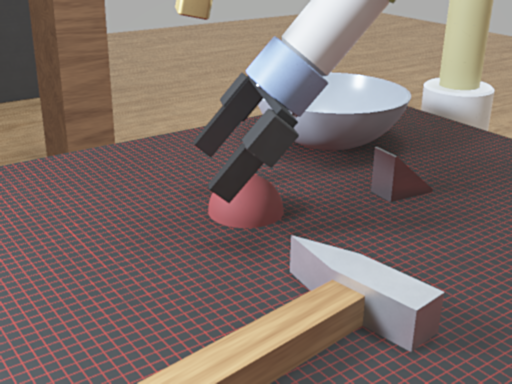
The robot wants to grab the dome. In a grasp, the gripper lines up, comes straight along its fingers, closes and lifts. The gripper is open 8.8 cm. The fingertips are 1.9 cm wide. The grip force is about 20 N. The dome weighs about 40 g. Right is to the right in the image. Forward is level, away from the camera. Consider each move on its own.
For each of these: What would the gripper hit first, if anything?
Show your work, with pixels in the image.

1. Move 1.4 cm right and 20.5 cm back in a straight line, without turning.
Path of the gripper's tip: [209, 170] to [211, 314]
Height above the table: 3.9 cm to 3.9 cm
Nothing is in the way.
Answer: Nothing

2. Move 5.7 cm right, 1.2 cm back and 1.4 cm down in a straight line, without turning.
Path of the gripper's tip: [209, 170] to [279, 193]
Height above the table: 3.9 cm to 2.5 cm
Nothing is in the way.
Answer: Nothing

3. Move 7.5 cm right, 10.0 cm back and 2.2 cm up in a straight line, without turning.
Path of the gripper's tip: [209, 170] to [313, 195]
Height above the table: 3.9 cm to 6.2 cm
Nothing is in the way.
Answer: Nothing
